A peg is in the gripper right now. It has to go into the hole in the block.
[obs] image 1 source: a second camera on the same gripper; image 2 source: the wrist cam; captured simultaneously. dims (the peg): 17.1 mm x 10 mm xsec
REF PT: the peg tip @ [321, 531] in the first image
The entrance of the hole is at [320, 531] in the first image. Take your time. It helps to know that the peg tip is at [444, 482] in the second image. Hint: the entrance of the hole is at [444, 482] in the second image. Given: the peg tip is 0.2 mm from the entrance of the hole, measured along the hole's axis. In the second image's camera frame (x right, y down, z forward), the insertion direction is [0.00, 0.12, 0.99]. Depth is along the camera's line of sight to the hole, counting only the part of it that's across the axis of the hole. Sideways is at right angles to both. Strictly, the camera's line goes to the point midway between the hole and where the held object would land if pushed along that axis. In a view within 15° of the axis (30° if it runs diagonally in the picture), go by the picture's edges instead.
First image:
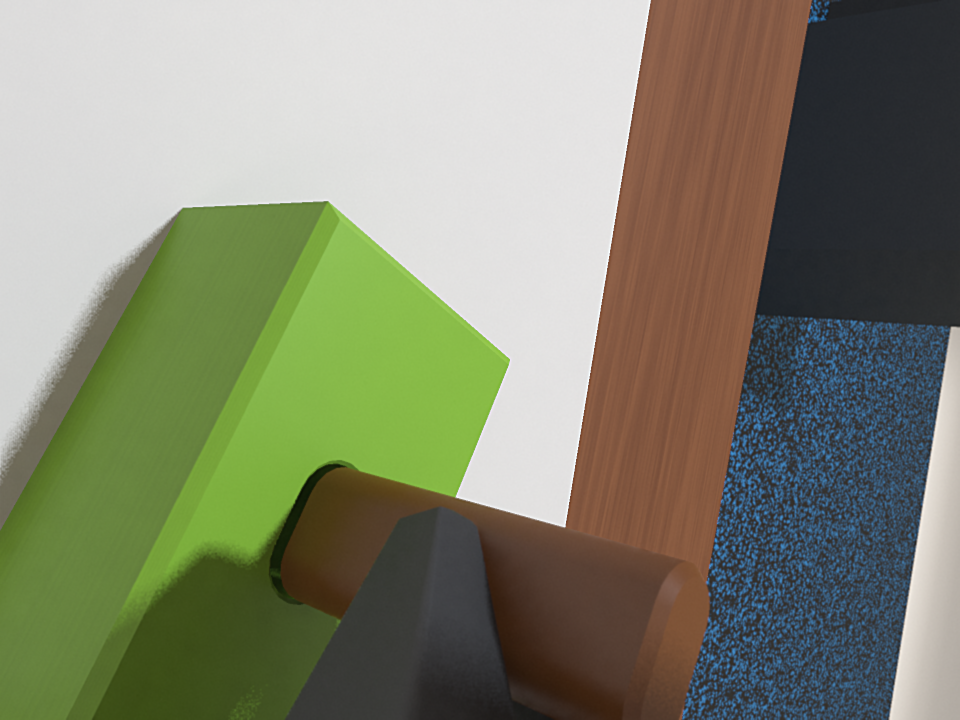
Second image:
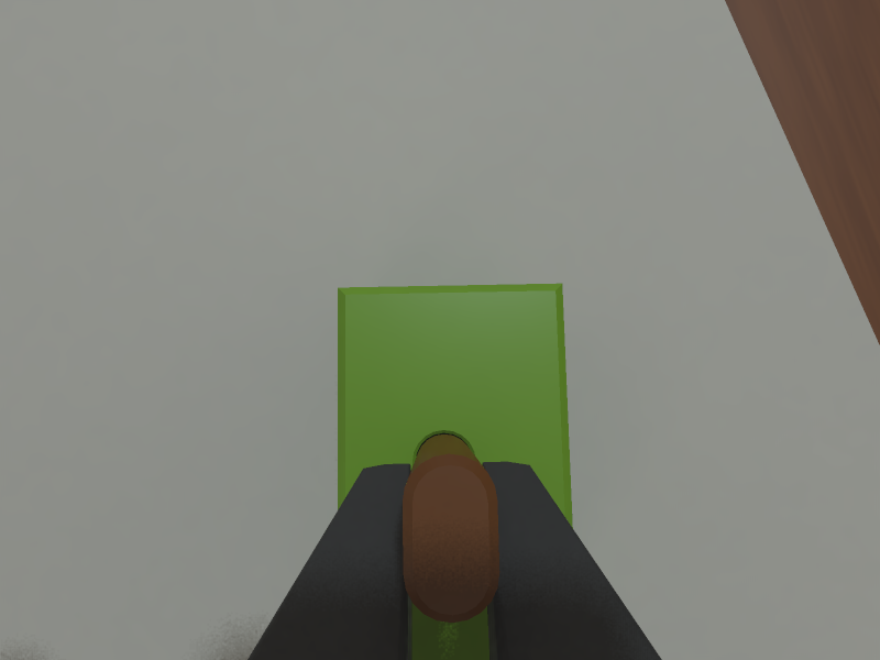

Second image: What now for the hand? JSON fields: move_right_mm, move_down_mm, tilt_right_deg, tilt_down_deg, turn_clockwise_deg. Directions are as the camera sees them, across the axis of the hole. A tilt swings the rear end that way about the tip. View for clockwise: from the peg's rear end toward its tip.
{"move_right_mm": 0.0, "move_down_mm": 0.0, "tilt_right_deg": 0, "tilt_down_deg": 0, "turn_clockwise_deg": 0}
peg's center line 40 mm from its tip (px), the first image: [588, 628]
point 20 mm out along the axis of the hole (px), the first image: [434, 573]
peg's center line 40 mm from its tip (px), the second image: [449, 522]
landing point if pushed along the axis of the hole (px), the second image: [444, 482]
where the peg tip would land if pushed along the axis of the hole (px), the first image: [320, 531]
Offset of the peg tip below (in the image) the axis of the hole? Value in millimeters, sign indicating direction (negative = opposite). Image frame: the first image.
0.0
